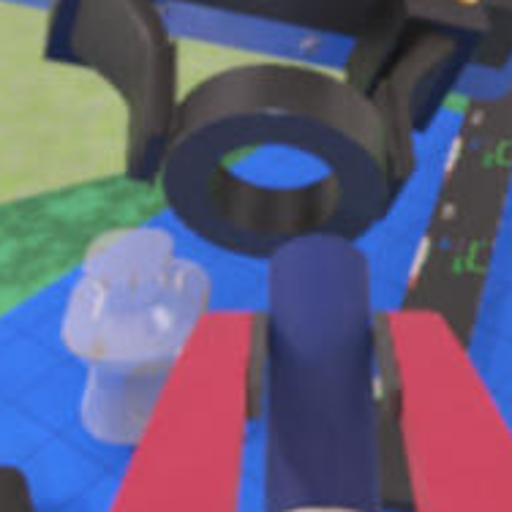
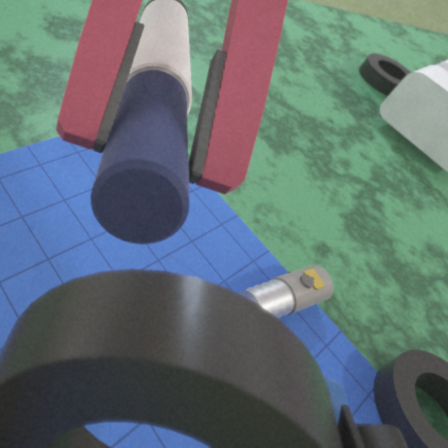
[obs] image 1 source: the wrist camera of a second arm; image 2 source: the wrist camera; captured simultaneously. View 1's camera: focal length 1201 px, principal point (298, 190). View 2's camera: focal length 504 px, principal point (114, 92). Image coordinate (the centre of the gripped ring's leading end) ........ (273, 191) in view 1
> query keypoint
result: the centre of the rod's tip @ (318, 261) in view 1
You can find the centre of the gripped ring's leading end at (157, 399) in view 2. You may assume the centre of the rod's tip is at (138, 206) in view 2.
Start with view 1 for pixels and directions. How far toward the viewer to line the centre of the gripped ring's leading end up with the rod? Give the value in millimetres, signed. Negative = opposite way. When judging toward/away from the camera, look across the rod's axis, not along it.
9.8

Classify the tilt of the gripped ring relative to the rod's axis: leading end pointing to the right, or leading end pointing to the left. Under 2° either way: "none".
Left

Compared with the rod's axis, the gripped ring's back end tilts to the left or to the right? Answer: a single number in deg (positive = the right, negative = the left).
3.4

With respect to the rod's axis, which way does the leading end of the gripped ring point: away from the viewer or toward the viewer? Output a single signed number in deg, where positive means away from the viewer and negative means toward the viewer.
-1.3

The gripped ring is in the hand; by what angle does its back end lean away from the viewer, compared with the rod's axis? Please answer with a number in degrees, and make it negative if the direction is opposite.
1.3

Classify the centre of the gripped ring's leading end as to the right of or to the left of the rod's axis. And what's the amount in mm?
7.3 mm left
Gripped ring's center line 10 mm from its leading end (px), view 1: (277, 149)
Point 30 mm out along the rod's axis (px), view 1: (316, 118)
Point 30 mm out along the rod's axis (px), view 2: (114, 384)
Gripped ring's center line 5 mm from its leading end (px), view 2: (152, 442)
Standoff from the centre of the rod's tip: 22.2 mm
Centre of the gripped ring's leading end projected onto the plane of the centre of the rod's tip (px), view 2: (163, 270)
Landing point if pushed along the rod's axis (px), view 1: (271, 299)

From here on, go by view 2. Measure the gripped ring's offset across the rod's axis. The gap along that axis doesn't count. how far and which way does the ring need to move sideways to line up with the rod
4.7 mm left

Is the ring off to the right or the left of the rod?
It's off to the right.

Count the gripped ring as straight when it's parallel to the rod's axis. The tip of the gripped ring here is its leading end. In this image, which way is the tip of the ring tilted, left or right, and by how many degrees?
Right, 3.6 degrees

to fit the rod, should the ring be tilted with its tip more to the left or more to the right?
left
